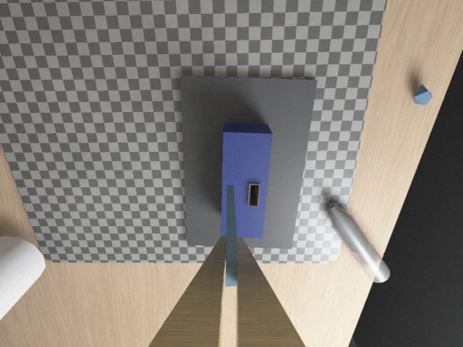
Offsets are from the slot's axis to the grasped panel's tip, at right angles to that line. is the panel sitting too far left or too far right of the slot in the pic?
too far left
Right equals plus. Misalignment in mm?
-22.0 mm
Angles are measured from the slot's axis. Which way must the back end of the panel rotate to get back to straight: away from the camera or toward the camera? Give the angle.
Away from the camera, 3°
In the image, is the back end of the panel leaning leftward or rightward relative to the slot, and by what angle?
Rightward, 2°
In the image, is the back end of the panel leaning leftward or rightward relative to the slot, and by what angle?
Rightward, 2°
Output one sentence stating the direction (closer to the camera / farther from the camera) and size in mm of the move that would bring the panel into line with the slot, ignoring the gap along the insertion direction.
Move it 15.7 mm farther from the camera.
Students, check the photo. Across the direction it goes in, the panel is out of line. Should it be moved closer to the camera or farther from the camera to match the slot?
Farther
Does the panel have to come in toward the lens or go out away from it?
out
